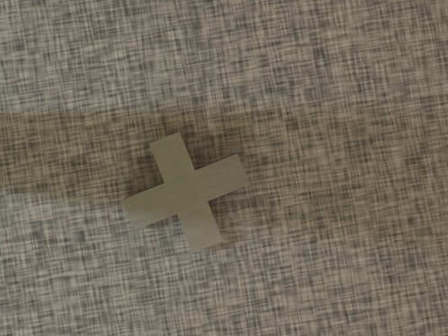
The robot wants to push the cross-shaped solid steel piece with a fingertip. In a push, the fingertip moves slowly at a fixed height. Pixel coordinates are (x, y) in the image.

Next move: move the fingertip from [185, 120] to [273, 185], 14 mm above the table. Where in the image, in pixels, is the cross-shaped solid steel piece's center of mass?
[185, 190]

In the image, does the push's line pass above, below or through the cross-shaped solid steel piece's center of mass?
Above it

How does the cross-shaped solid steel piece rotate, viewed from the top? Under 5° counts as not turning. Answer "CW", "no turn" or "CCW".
CW
